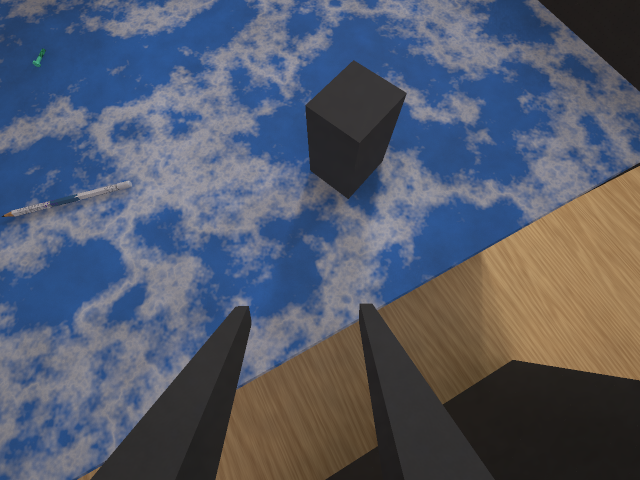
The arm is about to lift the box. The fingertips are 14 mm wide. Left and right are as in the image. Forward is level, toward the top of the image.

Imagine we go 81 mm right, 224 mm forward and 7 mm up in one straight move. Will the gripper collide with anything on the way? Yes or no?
No
